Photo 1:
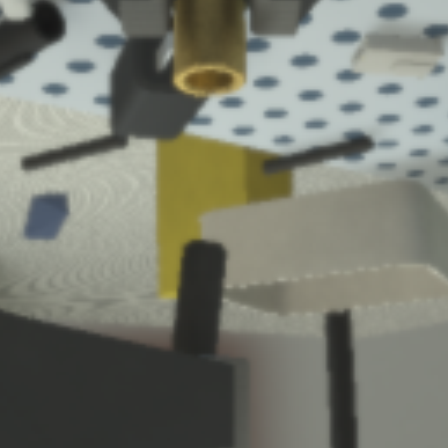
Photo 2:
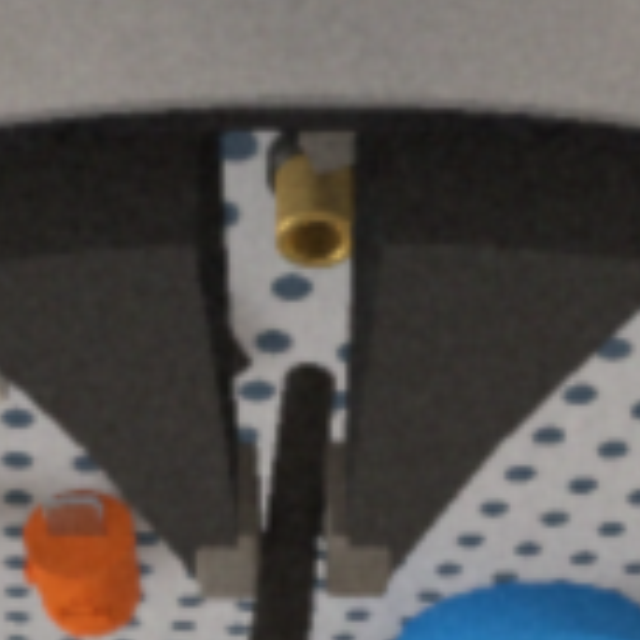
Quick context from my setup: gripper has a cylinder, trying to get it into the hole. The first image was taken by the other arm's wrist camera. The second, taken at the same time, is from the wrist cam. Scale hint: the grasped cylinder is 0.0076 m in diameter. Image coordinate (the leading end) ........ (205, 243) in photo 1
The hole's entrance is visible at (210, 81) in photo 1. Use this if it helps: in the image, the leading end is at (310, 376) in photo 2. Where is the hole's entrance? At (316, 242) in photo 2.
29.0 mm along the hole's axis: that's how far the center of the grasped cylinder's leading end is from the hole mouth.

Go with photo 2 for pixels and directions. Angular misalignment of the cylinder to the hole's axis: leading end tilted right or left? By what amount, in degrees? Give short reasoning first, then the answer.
Leading end at (310, 376)
30 mm back along its center line: (291, 540)
If it were straight, that would be at (314, 551)
The difference has a component of 22.7 px left
At about 7.8 px/mm, that's 22.7 / 7.8 = 2.9 mm
Its rear end leans asin(2.9 / 30) = 6° that way, so its leading end points right
Final answer: Right, 6°
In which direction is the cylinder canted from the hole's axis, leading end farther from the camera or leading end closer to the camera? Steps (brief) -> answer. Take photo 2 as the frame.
If it were straight, the cylinder would be seen about 49° from end-on
It's seen about 45° from end-on
Its rear end leans 49 - 45 = 4° closer to the camera, so its leading end points farther from the camera
Final answer: Farther
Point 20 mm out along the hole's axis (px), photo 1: (210, 189)
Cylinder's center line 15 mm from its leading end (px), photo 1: (195, 332)
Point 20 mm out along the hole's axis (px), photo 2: (319, 331)
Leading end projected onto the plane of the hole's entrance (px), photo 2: (307, 241)
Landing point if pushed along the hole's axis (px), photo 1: (205, 85)
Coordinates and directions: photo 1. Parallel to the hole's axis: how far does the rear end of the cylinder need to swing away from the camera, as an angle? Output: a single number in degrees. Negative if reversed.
-4
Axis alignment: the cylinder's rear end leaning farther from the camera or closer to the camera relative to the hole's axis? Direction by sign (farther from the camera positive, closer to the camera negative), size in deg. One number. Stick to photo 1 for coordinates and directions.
4
